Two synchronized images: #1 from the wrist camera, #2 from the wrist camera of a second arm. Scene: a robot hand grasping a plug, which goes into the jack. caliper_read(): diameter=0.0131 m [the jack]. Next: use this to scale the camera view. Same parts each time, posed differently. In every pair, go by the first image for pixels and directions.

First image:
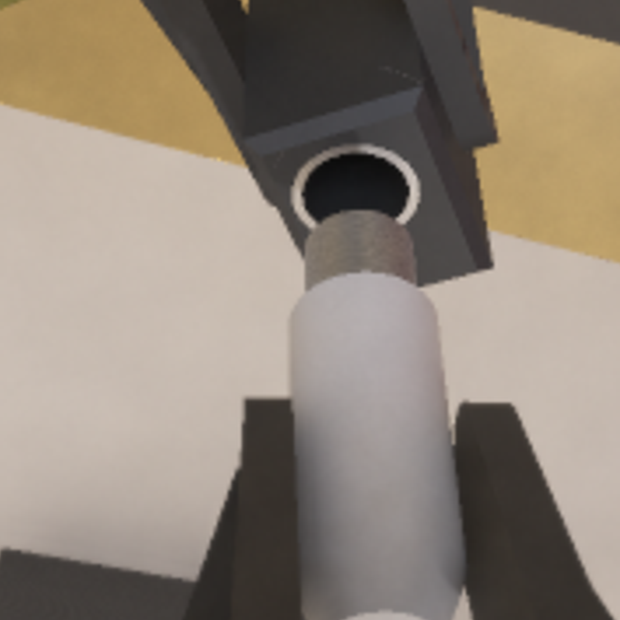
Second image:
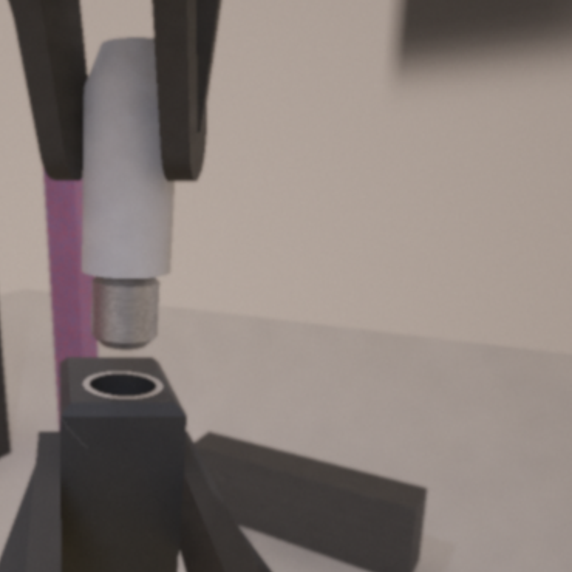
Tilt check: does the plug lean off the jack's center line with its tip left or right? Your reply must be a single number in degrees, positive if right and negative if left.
0

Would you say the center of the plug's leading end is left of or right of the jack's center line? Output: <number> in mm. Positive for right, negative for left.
0

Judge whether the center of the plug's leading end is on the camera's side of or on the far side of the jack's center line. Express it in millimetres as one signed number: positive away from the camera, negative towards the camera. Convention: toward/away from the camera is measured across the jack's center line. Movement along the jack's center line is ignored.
0

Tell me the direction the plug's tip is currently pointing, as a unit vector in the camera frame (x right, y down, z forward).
[0.00, -0.63, 0.77]

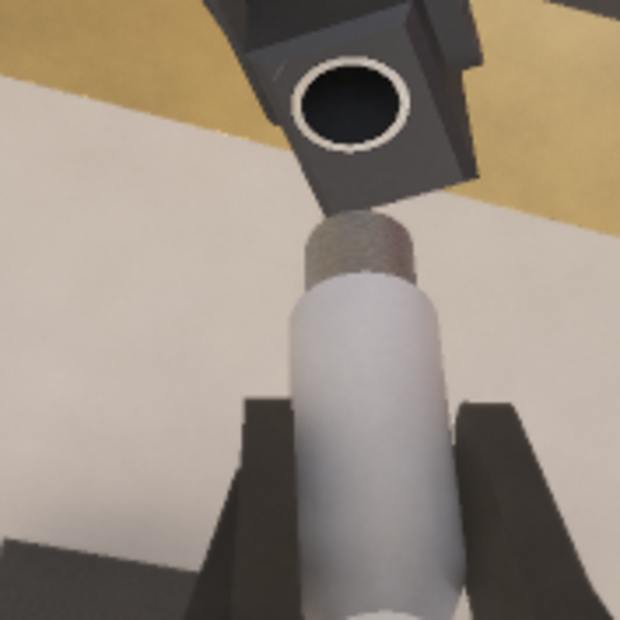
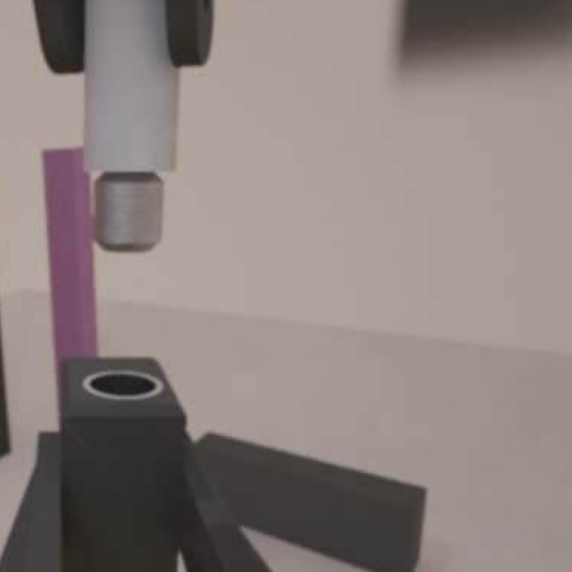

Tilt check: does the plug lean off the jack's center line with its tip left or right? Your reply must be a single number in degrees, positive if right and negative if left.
0

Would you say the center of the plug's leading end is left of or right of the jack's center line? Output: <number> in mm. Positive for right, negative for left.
0

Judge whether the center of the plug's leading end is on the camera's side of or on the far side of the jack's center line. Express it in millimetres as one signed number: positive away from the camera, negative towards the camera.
0

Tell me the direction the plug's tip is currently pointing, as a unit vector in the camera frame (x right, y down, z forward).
[0.00, -0.63, 0.77]

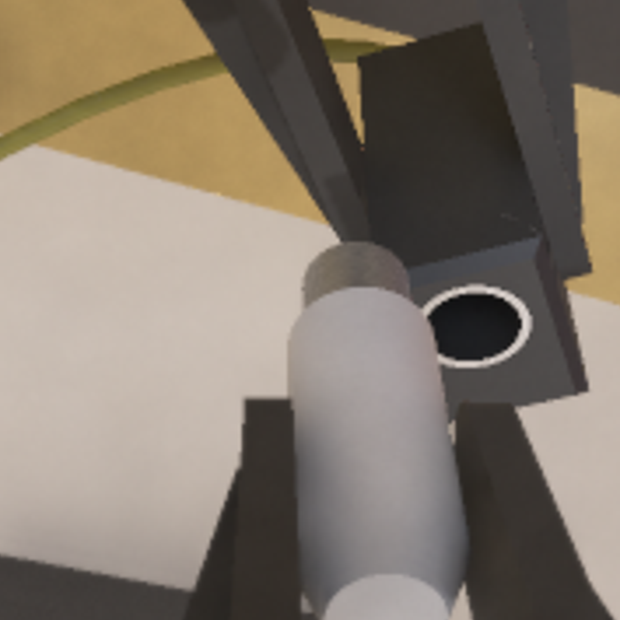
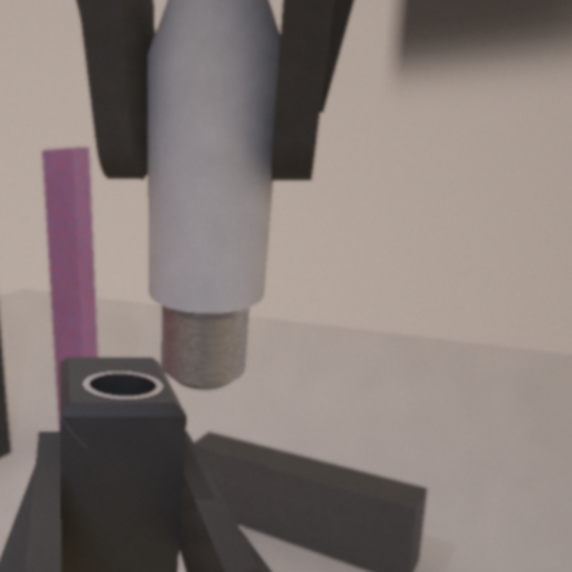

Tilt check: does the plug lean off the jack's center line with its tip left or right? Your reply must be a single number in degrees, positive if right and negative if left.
-2

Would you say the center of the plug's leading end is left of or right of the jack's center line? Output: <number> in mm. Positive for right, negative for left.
-14

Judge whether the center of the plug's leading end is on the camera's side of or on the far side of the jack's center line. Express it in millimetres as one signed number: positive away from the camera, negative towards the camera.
-21

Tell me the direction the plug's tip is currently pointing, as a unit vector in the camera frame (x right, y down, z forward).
[-0.01, -0.48, 0.87]

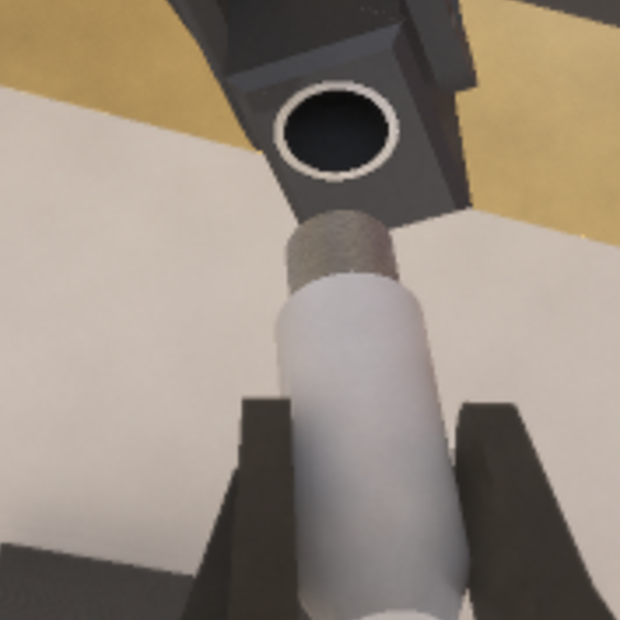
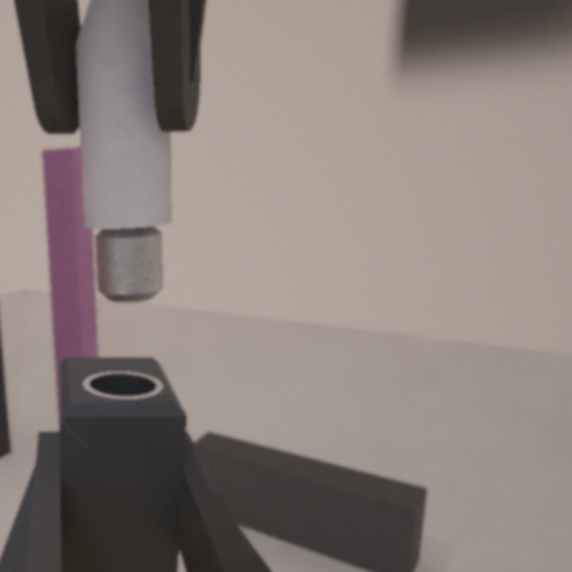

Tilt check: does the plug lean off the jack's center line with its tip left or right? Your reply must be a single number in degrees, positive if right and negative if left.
-4

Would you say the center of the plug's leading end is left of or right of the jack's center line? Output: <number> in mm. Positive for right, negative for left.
0

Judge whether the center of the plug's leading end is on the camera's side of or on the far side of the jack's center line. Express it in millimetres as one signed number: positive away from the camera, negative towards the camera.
3

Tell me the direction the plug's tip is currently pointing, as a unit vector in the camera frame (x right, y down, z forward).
[-0.06, -0.63, 0.77]
